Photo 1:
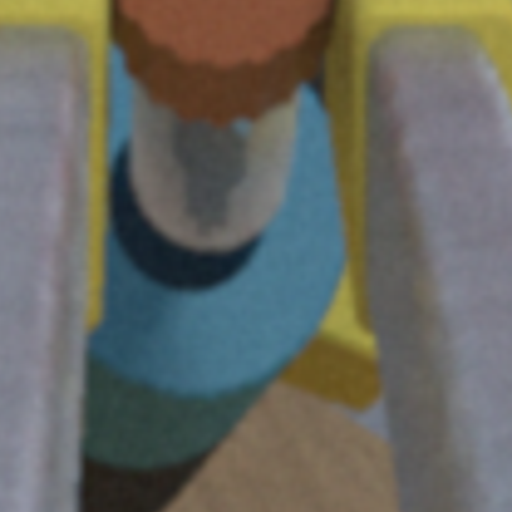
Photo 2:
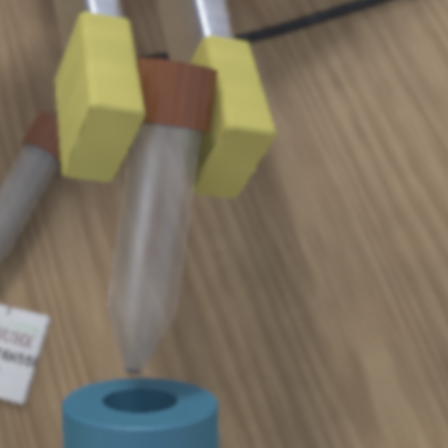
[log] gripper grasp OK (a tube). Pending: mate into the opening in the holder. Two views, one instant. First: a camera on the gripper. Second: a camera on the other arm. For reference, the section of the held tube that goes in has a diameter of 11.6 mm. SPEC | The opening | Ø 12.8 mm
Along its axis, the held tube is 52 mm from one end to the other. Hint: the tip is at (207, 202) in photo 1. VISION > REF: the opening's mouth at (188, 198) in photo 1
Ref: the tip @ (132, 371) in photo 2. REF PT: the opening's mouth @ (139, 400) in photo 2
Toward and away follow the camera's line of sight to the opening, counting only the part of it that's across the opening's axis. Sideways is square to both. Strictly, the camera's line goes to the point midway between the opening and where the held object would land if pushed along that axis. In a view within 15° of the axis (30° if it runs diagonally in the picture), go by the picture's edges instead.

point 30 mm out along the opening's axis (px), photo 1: (263, 69)
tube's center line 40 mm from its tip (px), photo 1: (219, 10)
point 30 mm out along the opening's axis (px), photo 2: (137, 221)
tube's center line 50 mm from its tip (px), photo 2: (174, 78)
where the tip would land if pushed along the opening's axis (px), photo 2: (133, 398)
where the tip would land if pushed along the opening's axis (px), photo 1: (197, 219)
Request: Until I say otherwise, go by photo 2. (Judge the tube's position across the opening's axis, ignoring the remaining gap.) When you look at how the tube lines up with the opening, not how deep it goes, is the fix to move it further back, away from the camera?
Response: No
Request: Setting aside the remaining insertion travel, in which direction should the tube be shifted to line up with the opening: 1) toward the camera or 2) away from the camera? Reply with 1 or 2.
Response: 1
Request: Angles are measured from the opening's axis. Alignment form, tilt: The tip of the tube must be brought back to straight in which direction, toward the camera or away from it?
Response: The tip must be brought back 2° away from the camera.
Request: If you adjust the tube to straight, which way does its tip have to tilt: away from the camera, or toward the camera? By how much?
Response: Away from the camera, 2 degrees
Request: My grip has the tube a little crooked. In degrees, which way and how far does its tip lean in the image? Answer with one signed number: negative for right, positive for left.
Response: 9°
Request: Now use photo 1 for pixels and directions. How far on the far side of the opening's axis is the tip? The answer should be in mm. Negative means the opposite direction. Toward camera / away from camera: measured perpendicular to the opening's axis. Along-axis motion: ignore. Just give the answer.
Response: -0.8
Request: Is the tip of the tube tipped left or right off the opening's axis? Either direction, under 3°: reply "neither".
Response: right
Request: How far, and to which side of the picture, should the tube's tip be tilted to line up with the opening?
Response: 8° to the left
